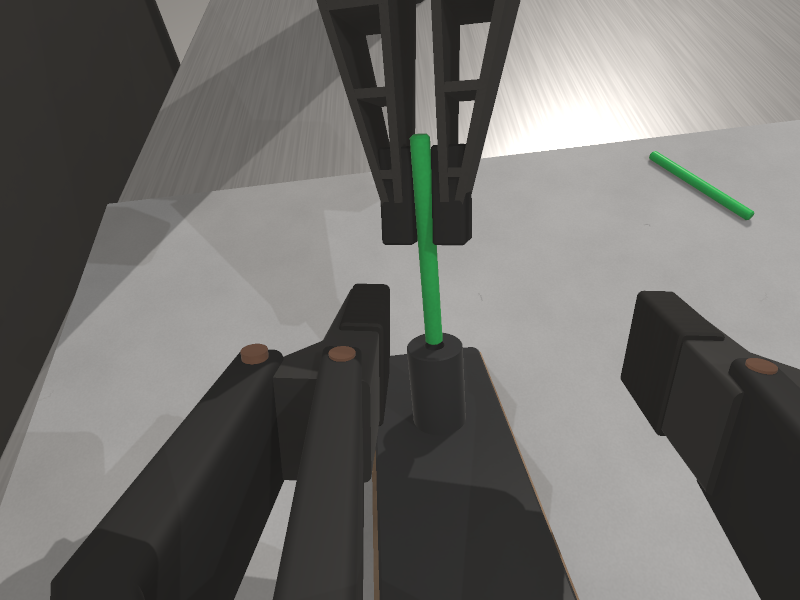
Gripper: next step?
It's lined up and straight, so guide it straight in.
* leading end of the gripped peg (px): [434, 342]
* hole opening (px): [434, 345]
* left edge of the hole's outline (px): [424, 345]
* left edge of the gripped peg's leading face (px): [428, 342]
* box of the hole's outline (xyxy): [424, 340, 444, 350]
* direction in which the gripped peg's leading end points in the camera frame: [0.09, 0.90, 0.42]
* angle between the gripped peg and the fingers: 11 degrees
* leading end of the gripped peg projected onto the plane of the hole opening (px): [434, 345]
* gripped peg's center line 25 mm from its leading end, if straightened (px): [428, 257]
